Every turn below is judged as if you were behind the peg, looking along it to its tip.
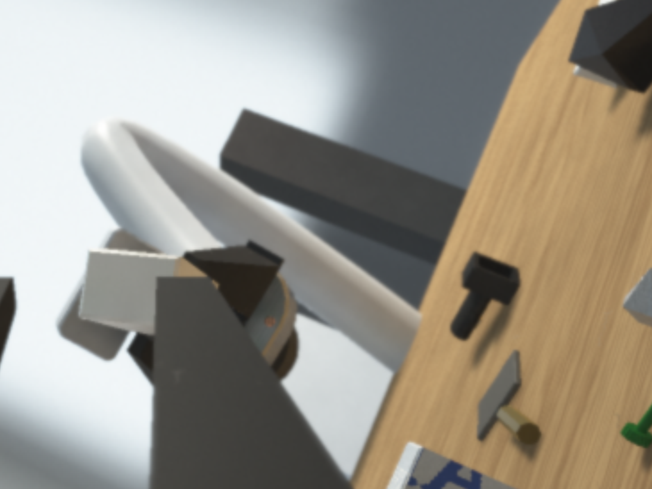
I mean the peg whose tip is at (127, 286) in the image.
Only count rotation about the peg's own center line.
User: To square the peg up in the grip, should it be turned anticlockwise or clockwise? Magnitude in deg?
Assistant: anticlockwise, 24 deg

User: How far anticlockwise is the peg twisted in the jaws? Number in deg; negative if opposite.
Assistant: -24
